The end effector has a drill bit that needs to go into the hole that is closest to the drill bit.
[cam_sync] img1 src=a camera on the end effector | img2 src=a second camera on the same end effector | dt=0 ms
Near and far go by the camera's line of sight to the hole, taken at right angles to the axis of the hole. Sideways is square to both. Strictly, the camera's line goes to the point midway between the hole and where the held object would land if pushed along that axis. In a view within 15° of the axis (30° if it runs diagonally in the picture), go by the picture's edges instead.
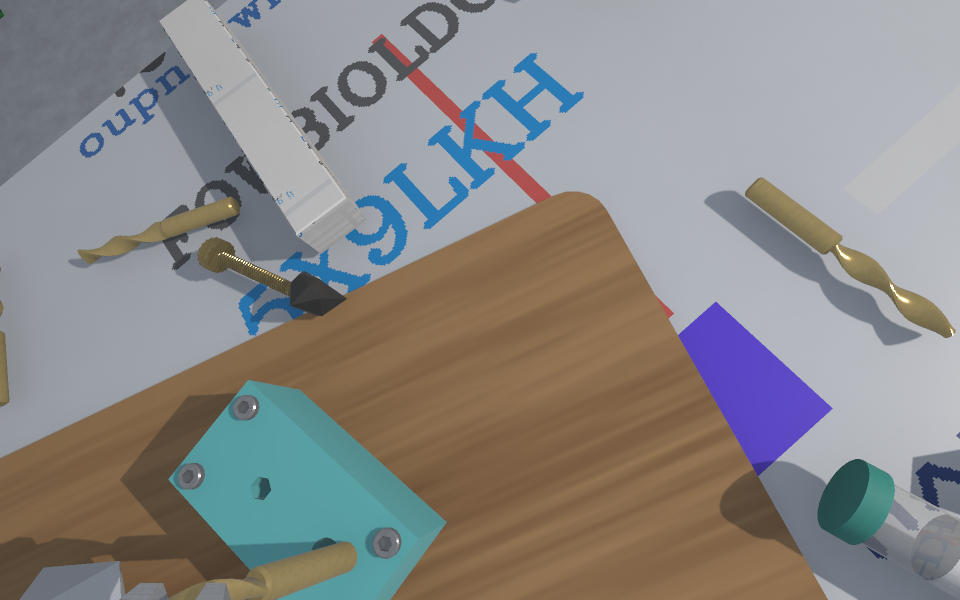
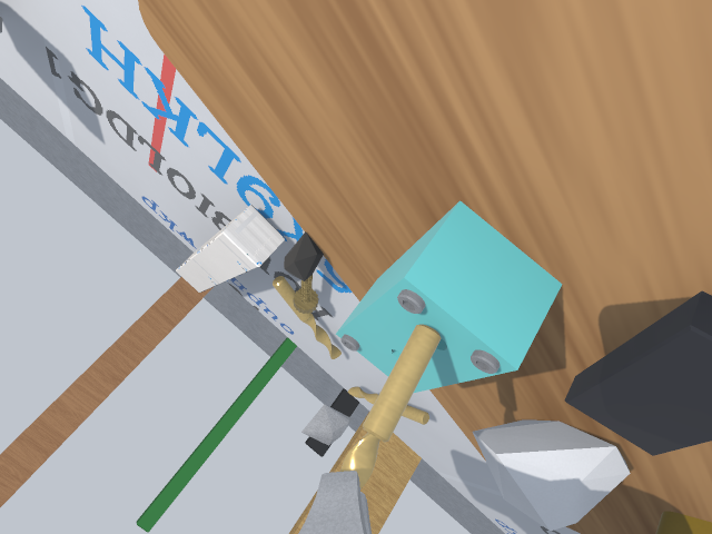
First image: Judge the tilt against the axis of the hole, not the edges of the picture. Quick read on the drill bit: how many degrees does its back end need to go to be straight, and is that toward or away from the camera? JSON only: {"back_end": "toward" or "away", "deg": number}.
{"back_end": "toward", "deg": 11}
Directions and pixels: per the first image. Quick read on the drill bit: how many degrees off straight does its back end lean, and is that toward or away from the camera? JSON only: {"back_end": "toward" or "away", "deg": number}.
{"back_end": "away", "deg": 11}
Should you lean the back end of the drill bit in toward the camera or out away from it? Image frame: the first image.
toward
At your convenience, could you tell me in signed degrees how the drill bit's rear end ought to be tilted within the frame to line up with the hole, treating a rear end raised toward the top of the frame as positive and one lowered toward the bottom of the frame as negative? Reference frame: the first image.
-4°
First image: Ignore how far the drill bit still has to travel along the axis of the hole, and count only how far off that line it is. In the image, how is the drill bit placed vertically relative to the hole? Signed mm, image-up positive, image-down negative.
-2 mm
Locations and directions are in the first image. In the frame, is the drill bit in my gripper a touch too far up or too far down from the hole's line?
down
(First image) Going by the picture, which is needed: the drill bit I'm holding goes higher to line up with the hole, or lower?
higher
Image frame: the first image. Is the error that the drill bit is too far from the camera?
No
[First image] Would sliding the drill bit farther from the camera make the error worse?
No
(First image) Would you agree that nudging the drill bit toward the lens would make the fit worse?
Yes
